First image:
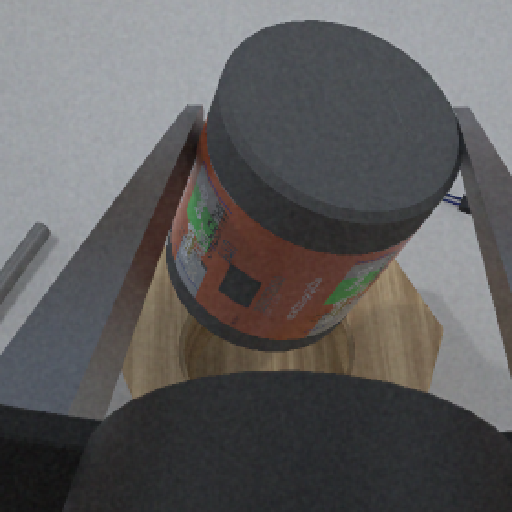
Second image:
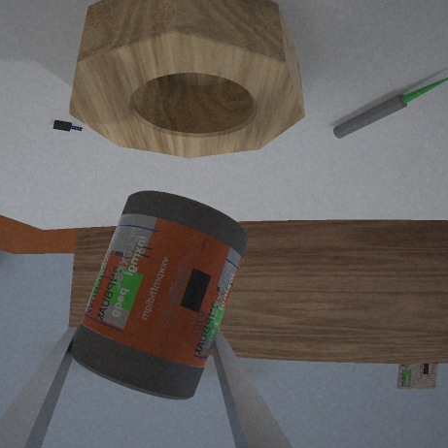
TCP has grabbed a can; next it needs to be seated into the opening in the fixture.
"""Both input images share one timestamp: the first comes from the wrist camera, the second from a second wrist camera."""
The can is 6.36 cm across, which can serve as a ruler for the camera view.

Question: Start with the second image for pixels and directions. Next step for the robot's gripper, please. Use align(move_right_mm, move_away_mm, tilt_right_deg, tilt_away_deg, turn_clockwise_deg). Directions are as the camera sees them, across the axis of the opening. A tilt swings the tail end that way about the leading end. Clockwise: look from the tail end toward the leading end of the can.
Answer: align(0.3, -5.8, 16, 1, 0)
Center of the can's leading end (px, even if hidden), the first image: (261, 264)
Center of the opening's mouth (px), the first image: (266, 348)
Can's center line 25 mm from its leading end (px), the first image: (282, 227)
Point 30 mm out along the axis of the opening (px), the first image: (263, 316)
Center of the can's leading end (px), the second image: (188, 217)
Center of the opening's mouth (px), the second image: (193, 109)
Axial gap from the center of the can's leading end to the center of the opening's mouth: 58.8 mm
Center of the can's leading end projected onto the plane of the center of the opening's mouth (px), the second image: (192, 114)
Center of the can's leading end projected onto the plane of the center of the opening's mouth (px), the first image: (266, 334)

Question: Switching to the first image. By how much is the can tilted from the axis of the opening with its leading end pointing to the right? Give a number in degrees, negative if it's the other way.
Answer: -16.2
